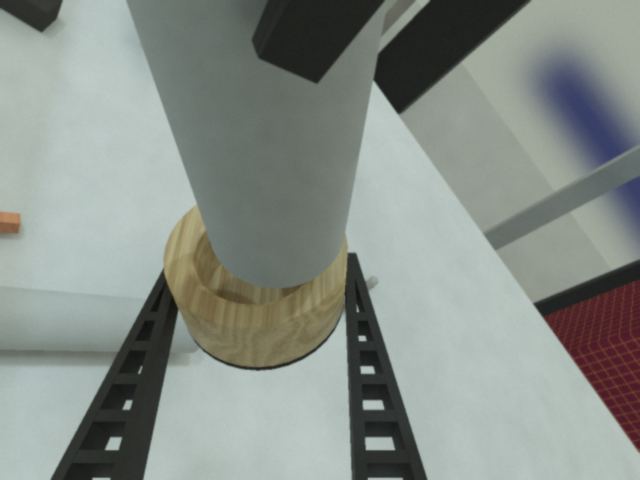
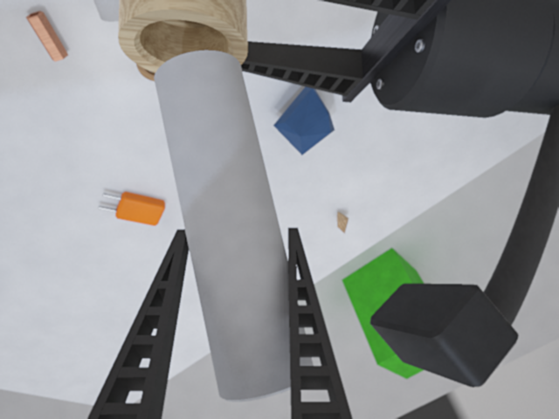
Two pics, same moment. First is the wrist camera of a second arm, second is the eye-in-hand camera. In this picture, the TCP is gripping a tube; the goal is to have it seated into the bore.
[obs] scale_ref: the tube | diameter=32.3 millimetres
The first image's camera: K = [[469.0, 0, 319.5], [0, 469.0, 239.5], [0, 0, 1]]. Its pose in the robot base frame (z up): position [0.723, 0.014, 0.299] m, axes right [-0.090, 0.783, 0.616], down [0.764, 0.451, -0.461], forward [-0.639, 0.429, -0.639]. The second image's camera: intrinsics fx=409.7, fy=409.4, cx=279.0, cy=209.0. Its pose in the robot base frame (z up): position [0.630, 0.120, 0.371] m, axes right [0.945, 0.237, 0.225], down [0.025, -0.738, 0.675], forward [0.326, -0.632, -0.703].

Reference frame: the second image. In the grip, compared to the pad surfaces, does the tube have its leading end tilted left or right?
left
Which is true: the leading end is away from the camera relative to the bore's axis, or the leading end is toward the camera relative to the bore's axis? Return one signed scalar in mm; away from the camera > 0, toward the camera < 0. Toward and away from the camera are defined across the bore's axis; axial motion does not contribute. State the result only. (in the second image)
-6.8
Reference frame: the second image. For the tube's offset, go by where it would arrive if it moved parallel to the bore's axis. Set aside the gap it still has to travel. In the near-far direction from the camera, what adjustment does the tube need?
Move it farther from the camera.
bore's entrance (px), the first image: (256, 246)
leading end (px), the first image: (277, 225)
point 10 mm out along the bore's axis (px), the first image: (252, 221)
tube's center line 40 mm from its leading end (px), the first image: (268, 103)
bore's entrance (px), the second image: (185, 49)
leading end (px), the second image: (198, 75)
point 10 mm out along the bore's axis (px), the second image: (184, 73)
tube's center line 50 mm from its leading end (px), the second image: (227, 203)
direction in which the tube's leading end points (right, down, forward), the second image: [-0.23, -0.96, 0.15]
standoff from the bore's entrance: 14.0 mm
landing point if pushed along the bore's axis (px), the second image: (198, 40)
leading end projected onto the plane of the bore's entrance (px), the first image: (281, 261)
